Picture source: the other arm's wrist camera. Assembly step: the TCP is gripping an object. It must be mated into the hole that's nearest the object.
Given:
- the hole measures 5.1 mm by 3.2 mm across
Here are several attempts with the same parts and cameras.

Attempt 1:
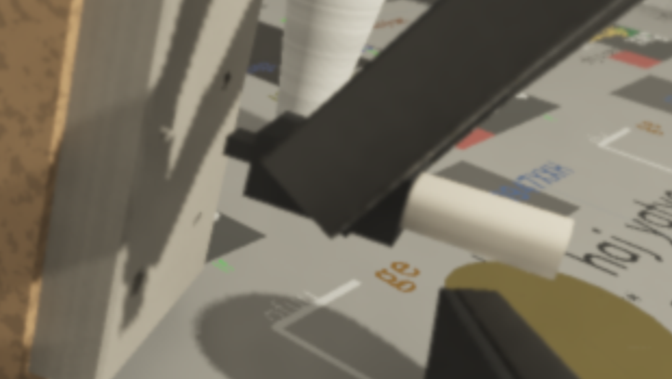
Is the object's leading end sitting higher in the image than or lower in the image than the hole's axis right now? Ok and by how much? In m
0.000 m
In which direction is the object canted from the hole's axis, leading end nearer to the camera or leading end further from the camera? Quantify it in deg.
3° further
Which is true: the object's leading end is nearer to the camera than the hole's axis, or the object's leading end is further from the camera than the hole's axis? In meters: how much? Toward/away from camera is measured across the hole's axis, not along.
0.004 m nearer

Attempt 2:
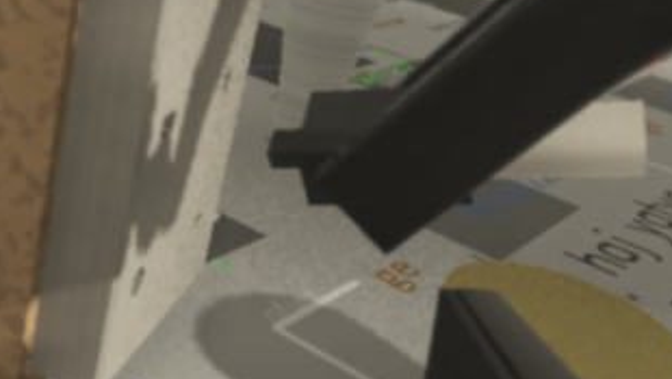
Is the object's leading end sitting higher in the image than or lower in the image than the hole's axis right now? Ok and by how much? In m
0.001 m higher
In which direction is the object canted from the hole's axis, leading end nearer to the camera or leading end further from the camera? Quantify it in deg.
7° further
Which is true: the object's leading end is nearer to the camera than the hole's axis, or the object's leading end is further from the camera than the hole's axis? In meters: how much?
0.005 m nearer

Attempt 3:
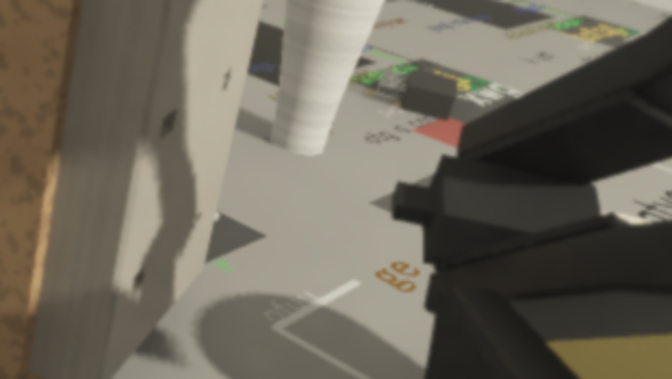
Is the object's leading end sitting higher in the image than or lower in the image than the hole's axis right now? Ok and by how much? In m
0.001 m lower
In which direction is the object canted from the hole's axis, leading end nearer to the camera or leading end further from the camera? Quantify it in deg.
13° nearer
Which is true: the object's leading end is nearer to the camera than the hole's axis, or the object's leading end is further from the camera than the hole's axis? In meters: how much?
0.001 m further

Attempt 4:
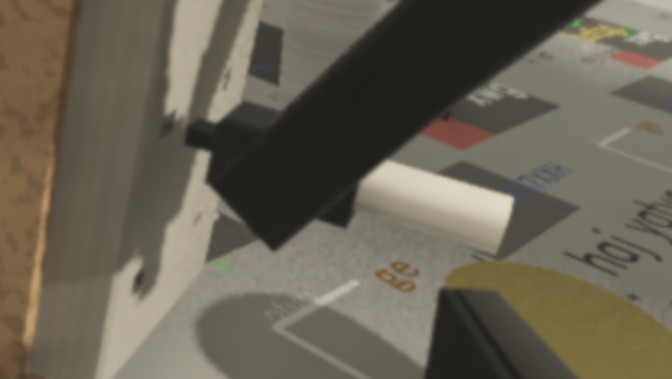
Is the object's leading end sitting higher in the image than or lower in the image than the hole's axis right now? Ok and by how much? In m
0.000 m
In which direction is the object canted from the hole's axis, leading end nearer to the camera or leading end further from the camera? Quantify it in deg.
0°
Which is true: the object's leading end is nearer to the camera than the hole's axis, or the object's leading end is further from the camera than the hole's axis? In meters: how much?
0.000 m

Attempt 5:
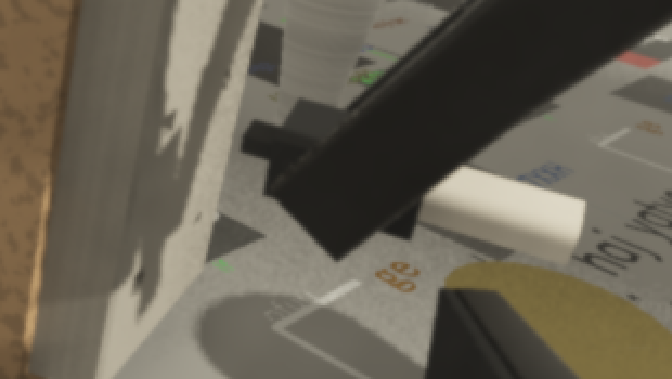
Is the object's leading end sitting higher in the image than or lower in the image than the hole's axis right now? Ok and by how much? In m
0.002 m higher
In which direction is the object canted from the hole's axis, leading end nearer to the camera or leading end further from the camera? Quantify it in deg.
0°
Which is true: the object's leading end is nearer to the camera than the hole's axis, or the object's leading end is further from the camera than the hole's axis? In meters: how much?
0.001 m nearer

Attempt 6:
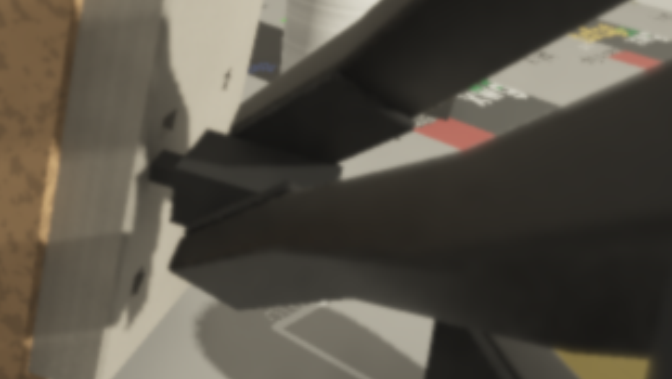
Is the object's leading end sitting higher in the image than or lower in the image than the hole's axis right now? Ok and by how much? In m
0.006 m lower
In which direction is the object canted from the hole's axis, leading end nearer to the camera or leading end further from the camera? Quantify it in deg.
1° further
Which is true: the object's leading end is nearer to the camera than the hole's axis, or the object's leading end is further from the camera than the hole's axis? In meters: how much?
0.001 m nearer

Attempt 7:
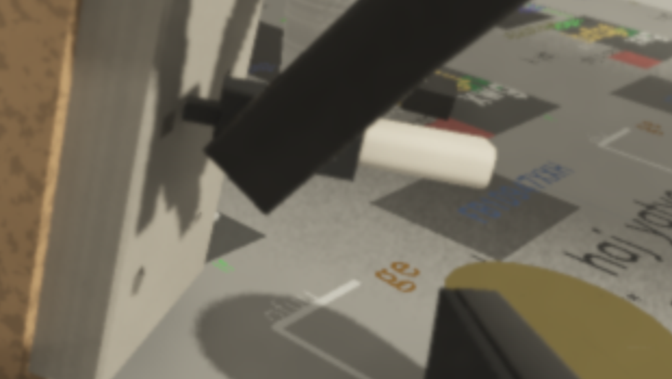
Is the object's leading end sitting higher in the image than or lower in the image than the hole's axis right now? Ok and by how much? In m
0.003 m higher
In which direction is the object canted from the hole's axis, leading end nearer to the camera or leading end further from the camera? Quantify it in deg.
16° nearer
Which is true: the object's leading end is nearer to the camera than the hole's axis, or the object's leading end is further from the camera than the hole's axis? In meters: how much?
0.002 m further

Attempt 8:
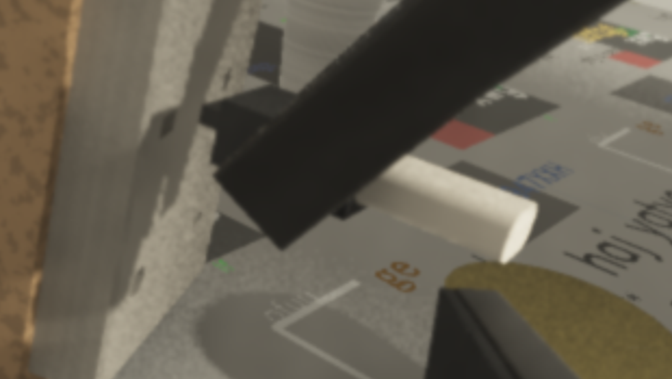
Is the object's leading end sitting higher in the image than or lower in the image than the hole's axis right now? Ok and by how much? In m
0.003 m higher
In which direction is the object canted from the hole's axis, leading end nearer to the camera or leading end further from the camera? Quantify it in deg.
15° further
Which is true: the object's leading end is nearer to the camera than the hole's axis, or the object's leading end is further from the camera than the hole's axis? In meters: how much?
0.003 m nearer
